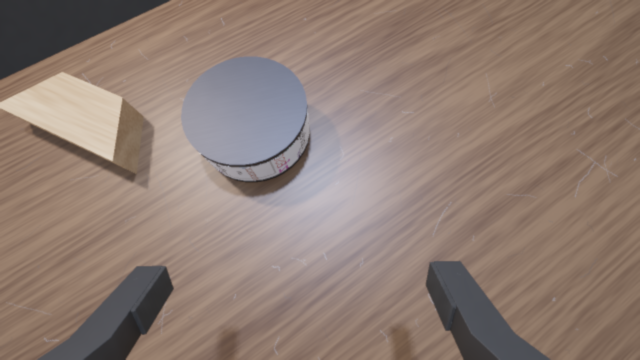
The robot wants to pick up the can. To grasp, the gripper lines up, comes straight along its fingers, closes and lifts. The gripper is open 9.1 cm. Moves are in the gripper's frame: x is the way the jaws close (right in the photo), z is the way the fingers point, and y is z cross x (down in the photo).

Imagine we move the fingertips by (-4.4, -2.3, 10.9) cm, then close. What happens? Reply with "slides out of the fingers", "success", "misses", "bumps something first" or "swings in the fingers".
success
